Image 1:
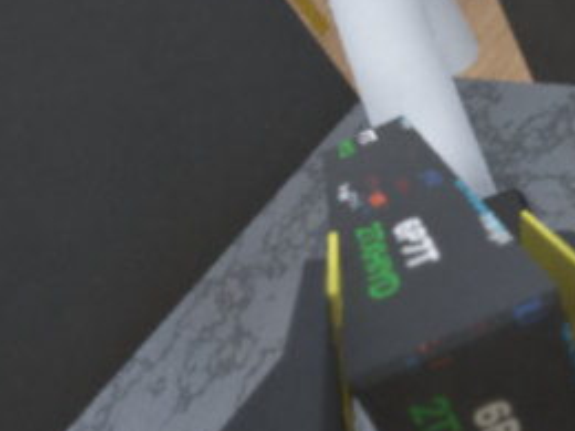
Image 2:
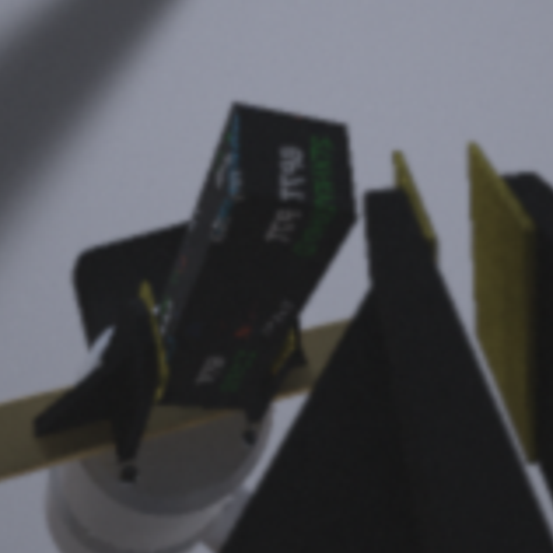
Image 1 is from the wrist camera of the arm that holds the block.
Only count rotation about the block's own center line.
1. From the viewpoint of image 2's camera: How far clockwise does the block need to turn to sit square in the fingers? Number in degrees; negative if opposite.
-19
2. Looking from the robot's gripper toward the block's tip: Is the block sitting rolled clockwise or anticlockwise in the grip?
anticlockwise
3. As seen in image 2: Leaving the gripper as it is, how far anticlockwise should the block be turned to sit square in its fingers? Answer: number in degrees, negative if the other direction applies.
19
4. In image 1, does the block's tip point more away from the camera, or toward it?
away
